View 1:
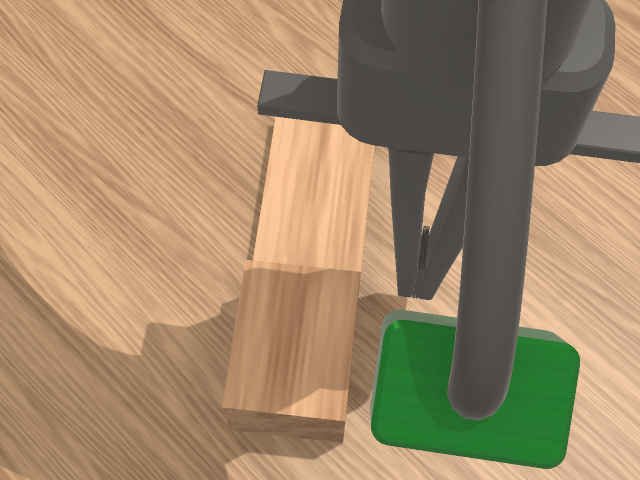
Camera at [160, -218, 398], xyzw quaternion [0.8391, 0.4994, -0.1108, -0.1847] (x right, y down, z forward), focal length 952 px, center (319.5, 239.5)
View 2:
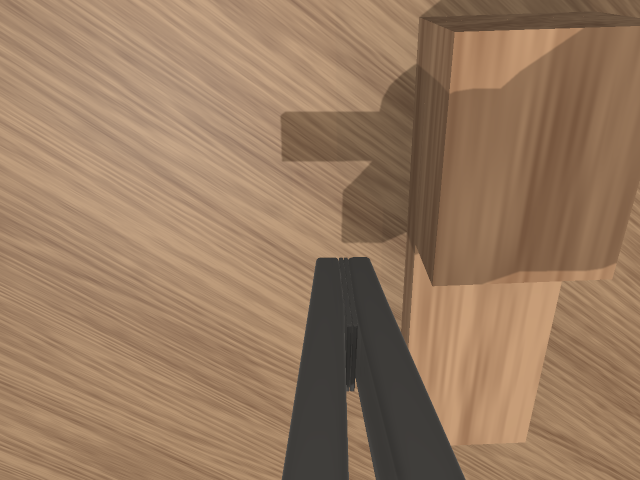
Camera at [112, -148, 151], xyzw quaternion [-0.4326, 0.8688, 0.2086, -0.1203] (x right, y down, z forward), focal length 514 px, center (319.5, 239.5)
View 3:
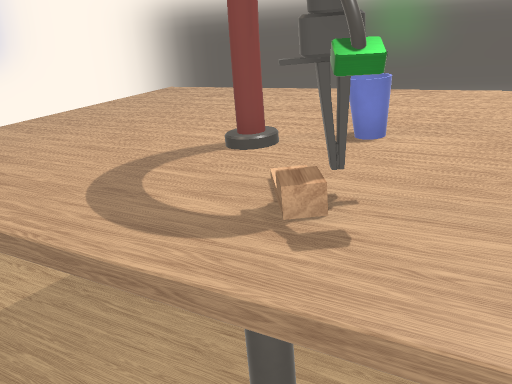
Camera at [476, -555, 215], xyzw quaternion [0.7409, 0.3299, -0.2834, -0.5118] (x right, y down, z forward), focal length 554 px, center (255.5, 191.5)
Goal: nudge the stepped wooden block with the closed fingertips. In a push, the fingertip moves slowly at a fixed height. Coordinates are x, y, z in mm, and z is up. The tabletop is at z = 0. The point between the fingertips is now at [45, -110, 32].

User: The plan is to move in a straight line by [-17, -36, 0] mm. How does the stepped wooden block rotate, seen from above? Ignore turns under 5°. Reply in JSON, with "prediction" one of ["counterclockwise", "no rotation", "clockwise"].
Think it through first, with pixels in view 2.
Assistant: The push goes from [342, 287] to [489, 261].
In view 2, it goes mostly right.
The center of mass is at [496, 227]. Projected to the push's height, it's at [518, 257].
The push's line passes through the center of mass.
Pushing right, through the center of mass, slides it with almost no turn.
Answer: {"prediction": "no rotation"}

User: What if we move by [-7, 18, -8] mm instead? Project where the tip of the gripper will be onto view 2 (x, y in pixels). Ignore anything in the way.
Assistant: [305, 321]

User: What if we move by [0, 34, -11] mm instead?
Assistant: [250, 324]
